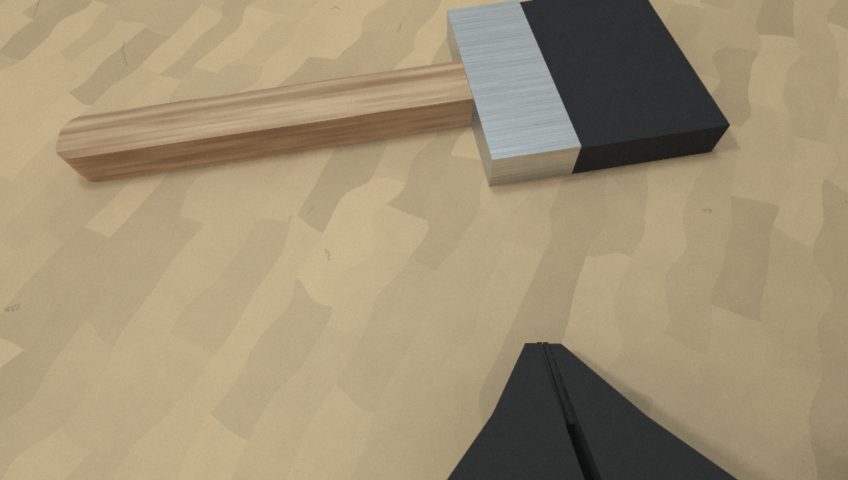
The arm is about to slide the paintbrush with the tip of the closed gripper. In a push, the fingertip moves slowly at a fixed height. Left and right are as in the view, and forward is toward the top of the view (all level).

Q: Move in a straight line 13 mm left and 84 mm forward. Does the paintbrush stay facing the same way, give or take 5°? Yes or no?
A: Yes

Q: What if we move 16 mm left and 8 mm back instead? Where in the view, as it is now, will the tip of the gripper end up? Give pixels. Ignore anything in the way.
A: [478, 385]

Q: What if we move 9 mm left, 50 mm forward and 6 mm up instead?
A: [492, 175]

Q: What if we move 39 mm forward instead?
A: [524, 218]
